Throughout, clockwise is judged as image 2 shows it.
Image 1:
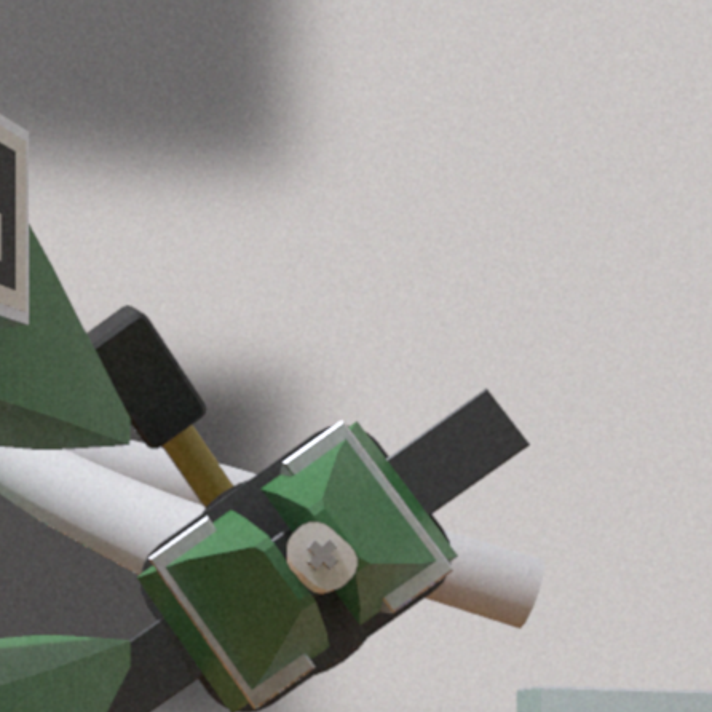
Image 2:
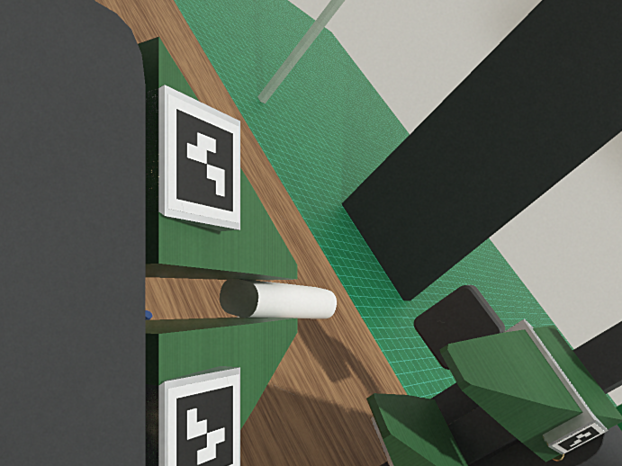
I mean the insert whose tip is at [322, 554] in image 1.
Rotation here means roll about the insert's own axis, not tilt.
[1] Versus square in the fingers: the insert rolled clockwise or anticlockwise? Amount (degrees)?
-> 12° clockwise

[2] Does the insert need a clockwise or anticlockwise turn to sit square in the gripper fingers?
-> anticlockwise
